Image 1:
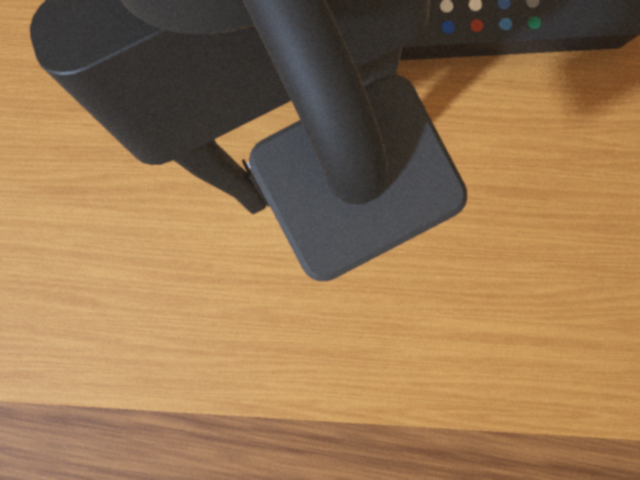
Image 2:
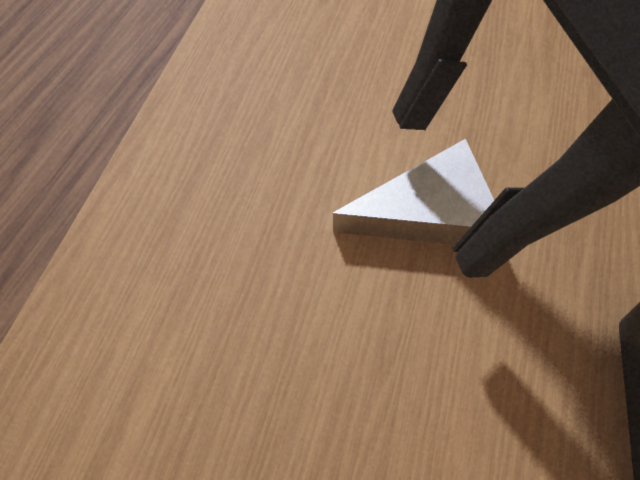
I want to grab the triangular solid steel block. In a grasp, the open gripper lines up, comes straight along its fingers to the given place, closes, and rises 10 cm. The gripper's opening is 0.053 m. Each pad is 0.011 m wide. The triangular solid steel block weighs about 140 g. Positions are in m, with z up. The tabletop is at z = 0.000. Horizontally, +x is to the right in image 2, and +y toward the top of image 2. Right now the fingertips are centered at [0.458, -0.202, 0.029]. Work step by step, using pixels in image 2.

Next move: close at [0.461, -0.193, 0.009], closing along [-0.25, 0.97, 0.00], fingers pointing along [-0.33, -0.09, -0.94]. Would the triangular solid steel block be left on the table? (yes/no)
Open fingertips: [412, 145] and [460, 253]
Their height above the table: 0.009 m
Way in: clear.
The fingers overlap it by 0.007 m from their tips.
Width at the pads: 0.035 m
Once gripped, the pads press on it about 20° from head-on.
Weight: about 140 g
Center of mass: [433, 202]
The pads can hold that.
Answer: no
